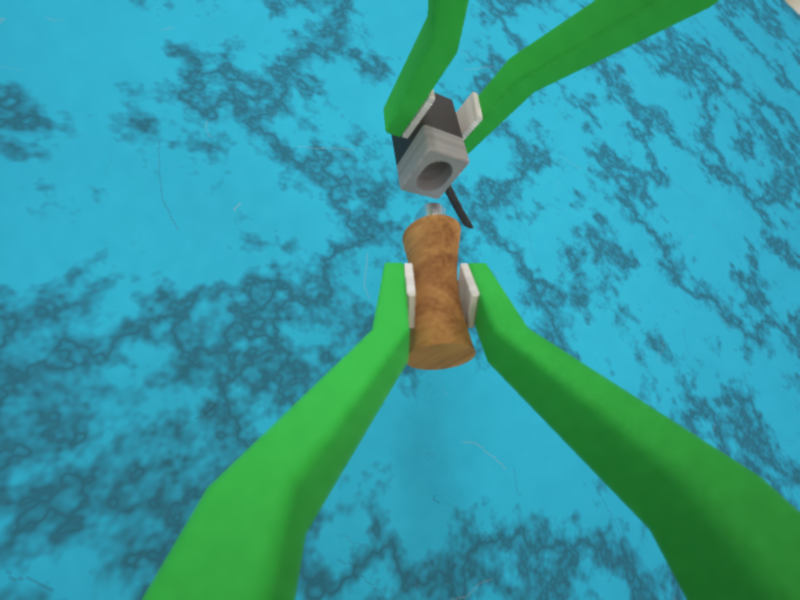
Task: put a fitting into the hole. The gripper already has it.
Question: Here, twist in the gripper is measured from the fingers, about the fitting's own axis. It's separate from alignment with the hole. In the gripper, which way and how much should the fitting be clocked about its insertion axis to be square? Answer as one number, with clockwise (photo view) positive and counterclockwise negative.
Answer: -26°
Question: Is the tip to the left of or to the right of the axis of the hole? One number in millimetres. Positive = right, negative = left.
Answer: -3.3
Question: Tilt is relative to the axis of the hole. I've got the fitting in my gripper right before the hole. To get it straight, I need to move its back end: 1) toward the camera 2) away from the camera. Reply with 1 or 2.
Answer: 2
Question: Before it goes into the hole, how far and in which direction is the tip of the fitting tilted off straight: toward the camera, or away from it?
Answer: 6° away from the camera
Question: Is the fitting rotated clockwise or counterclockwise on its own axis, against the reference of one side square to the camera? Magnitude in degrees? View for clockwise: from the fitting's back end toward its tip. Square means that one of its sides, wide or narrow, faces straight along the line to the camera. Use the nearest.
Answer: clockwise, 34°
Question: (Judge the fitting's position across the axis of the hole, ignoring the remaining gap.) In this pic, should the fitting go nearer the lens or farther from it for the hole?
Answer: Nearer
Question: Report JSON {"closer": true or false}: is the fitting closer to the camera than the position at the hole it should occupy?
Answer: {"closer": false}
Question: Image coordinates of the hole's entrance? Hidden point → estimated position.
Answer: (434, 176)
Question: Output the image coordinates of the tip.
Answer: (429, 214)
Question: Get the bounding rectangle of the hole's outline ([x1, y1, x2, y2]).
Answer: [416, 161, 452, 190]
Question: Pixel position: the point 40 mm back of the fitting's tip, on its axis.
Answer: (439, 352)
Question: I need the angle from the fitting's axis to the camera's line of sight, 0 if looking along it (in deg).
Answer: 48°
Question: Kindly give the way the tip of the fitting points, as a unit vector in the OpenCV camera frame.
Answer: [-0.02, -0.88, 0.48]
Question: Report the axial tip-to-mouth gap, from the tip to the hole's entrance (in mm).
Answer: 9.2 mm
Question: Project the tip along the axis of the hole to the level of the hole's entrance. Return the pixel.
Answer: (424, 188)
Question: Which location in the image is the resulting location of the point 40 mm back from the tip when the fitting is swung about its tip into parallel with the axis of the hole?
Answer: (458, 355)
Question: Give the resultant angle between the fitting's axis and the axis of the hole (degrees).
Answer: 8°
